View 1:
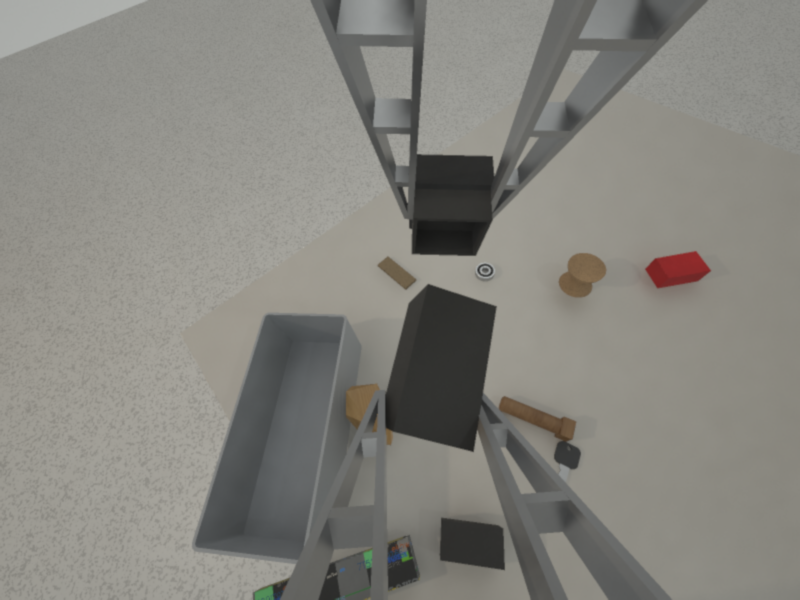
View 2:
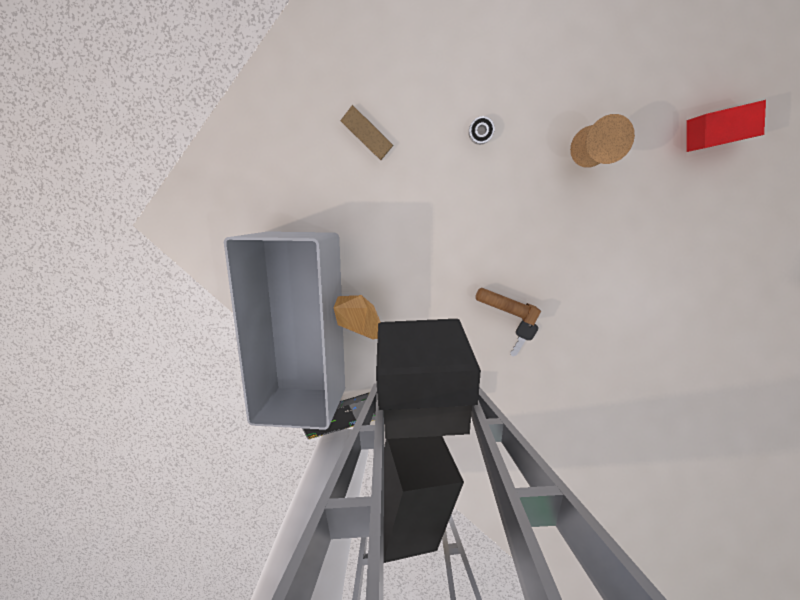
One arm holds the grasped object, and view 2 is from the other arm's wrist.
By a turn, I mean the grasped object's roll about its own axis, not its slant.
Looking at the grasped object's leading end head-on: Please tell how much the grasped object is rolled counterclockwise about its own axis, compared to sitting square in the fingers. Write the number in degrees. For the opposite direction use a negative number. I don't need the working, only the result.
13.8
